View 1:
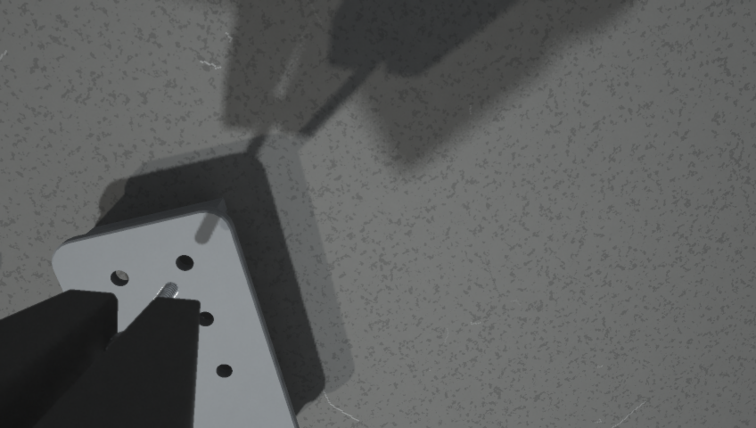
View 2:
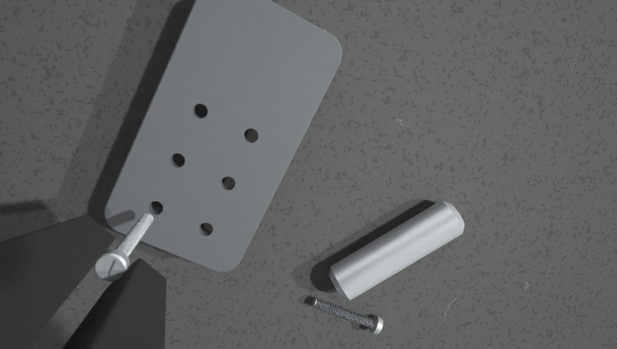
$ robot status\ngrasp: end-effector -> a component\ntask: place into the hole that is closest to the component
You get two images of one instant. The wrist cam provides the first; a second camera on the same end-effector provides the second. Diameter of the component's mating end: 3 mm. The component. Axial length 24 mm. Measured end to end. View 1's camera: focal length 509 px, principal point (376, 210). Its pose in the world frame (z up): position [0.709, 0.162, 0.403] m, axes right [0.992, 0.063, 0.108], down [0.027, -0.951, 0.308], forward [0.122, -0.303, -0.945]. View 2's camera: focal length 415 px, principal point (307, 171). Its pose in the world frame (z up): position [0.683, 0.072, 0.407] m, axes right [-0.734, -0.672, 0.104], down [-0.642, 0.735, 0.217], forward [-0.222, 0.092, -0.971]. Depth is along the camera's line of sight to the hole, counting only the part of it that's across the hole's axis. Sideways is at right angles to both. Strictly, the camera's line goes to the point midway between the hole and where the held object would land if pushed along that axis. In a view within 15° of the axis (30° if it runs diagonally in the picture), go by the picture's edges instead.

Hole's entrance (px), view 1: (184, 263)
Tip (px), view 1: (171, 288)
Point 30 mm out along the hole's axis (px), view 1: (137, 340)
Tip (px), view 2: (147, 219)
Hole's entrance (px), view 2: (155, 208)
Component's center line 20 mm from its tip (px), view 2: (117, 258)
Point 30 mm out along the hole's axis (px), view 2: (116, 255)
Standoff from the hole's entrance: 10.4 mm
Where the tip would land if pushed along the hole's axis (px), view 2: (158, 205)
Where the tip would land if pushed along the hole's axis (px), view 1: (184, 266)
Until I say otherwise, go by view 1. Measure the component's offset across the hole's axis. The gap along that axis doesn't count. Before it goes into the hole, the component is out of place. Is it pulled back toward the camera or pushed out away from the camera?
Pushed out
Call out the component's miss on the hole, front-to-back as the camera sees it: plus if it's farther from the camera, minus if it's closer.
+0.7 mm
